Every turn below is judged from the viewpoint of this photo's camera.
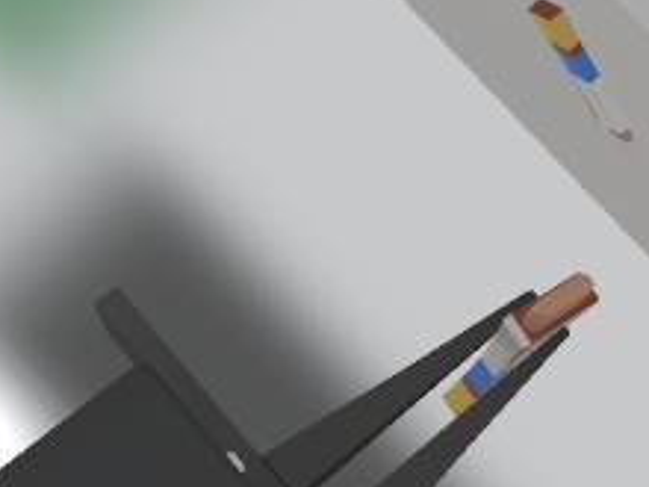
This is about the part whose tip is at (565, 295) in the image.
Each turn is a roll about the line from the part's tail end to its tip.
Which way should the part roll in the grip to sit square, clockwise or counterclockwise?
Counterclockwise
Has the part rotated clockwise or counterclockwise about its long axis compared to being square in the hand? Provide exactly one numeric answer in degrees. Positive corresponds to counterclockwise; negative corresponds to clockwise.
-8
